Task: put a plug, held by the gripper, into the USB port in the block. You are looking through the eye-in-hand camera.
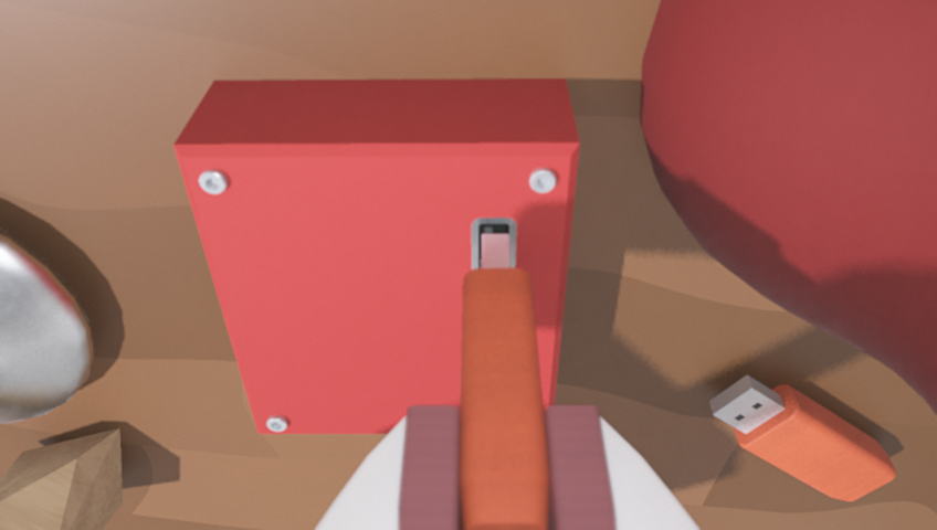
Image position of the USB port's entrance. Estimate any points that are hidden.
[493, 253]

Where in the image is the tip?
[494, 262]

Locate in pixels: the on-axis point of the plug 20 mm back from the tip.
[497, 348]

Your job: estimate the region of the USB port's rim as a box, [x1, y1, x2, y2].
[478, 223, 509, 281]

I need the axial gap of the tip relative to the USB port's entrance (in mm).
2.3

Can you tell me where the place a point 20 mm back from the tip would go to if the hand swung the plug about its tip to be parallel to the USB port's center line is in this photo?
[497, 347]

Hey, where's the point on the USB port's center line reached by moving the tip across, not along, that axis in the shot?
[493, 261]

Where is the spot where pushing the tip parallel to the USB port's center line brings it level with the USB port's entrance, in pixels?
[494, 253]
